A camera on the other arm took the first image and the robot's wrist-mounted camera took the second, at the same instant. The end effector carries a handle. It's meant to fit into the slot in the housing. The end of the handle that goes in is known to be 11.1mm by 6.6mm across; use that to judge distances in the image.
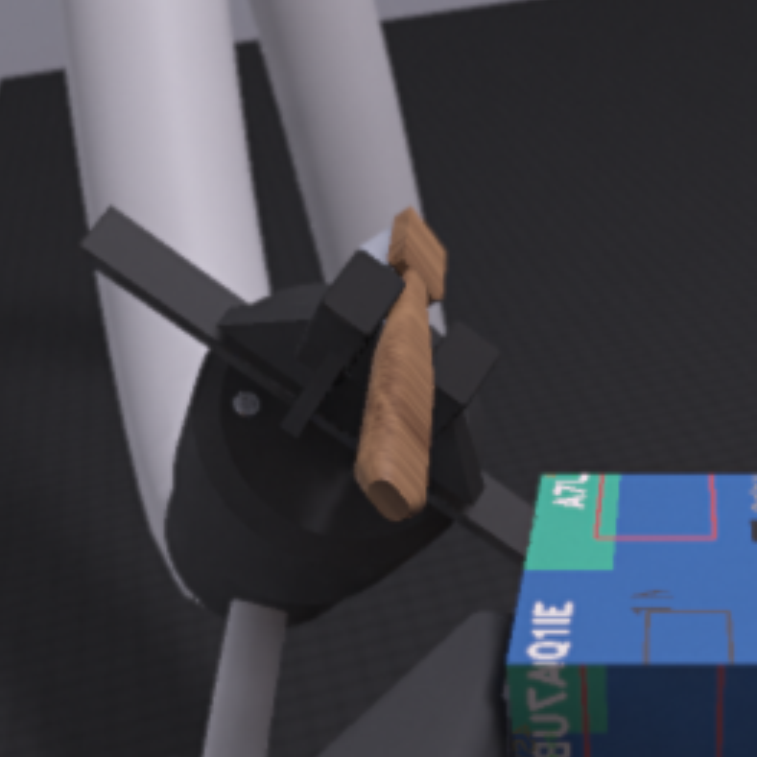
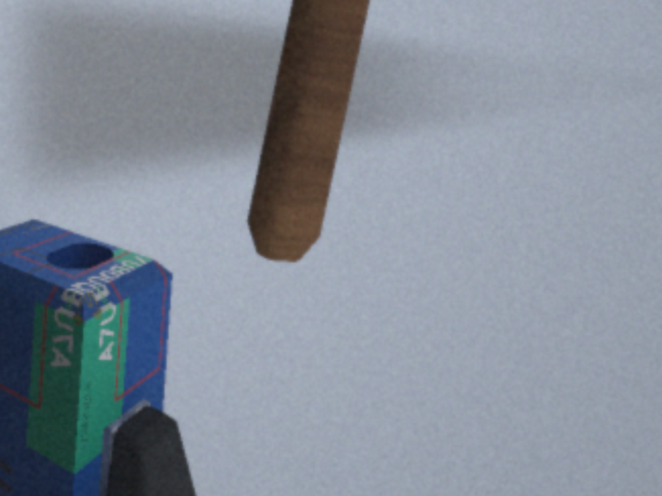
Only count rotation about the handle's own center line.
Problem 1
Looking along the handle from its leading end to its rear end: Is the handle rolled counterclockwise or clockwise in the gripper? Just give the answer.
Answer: Clockwise
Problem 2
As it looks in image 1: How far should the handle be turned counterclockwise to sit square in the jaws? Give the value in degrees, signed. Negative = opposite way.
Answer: 21
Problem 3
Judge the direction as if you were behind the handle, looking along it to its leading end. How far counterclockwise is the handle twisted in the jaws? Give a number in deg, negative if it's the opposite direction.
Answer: 21
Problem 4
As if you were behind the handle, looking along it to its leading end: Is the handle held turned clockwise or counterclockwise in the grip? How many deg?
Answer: Counterclockwise, 21°
